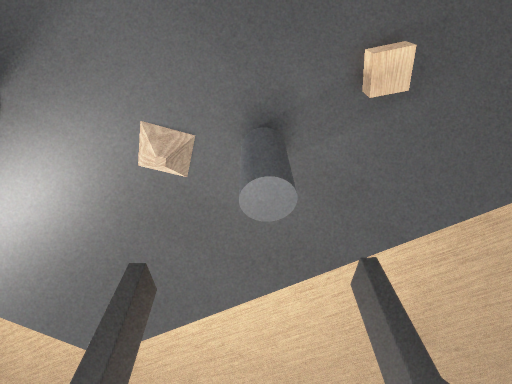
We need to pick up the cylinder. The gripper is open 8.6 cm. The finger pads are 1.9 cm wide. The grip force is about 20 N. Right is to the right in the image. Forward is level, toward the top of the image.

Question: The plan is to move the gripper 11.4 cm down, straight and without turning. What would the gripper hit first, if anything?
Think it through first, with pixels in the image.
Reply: Path of the gripper's tip: (253, 274) to (251, 146)
Height above the table: 14.1 cm to 2.7 cm
Nothing is in the way.
Answer: Nothing

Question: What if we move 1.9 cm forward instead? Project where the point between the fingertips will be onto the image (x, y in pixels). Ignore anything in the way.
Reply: (253, 244)

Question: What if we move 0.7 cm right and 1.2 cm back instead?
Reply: (268, 290)

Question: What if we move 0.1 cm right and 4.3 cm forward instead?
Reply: (257, 196)

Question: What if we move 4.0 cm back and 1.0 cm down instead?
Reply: (253, 302)
